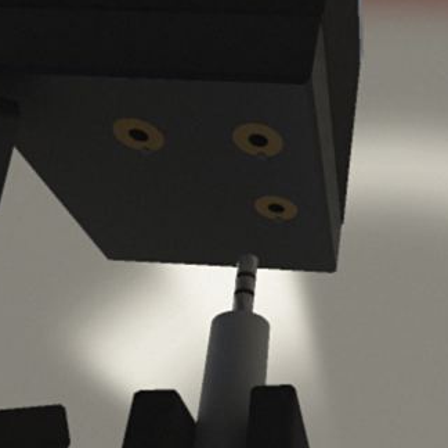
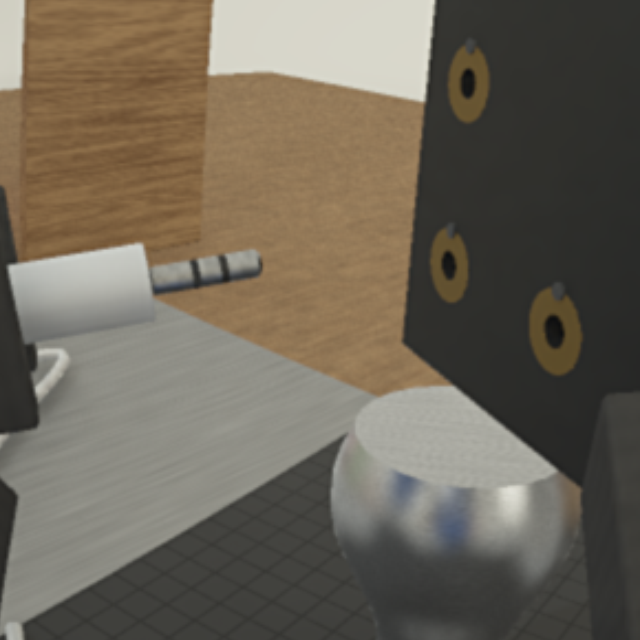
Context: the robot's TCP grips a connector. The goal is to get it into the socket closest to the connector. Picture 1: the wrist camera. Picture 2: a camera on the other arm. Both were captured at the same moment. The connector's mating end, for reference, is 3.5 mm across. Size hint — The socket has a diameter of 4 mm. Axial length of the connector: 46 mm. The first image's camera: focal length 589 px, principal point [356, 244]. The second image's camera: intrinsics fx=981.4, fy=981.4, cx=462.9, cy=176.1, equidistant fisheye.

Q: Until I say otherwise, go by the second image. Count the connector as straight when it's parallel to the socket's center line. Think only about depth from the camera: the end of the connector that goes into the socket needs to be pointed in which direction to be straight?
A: Away from the camera

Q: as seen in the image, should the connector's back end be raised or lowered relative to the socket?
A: it should be raised.

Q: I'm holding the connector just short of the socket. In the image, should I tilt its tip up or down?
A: Down

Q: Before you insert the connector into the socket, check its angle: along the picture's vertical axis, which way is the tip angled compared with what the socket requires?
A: Up

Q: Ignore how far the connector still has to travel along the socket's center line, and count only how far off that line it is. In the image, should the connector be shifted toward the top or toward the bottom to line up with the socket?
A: Toward the bottom

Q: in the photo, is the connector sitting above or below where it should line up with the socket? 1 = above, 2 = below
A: 1

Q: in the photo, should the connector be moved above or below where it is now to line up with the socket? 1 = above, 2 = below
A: 2

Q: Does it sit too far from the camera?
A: Yes.

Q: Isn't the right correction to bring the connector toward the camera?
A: Yes
